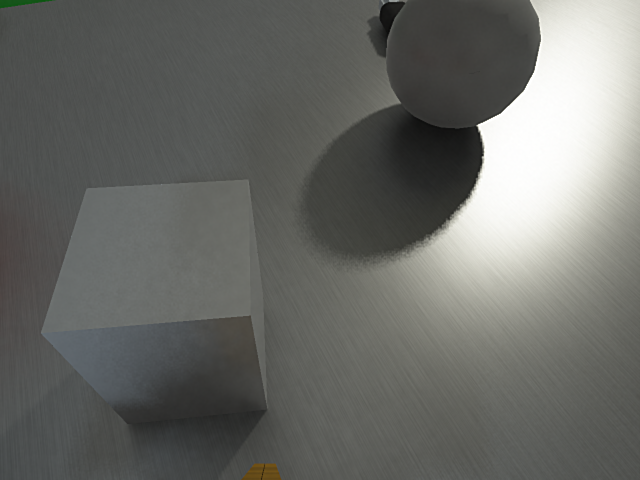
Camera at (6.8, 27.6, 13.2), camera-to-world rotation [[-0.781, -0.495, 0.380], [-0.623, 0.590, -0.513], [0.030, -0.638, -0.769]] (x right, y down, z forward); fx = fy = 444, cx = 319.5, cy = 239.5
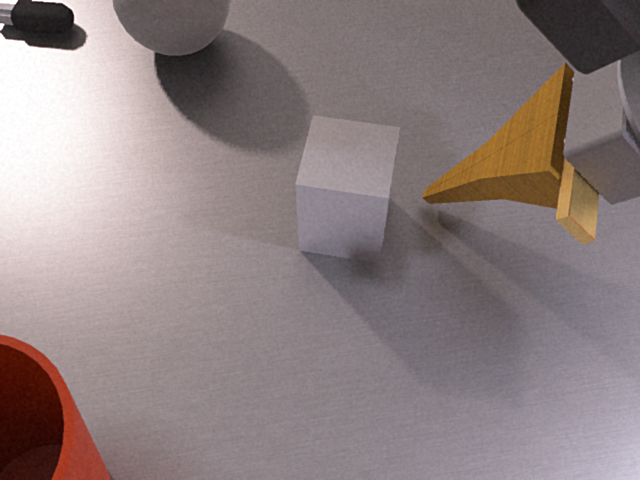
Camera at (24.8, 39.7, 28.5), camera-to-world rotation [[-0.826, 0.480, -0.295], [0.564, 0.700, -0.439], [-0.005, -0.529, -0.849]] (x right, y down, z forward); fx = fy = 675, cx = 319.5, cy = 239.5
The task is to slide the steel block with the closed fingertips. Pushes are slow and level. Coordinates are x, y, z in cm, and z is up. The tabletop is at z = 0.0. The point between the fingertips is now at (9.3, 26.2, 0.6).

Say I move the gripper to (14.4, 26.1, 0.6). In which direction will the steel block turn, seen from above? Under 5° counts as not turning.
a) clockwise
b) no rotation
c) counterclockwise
a

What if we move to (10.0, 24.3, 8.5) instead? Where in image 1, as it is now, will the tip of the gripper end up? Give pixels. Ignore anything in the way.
(278, 204)
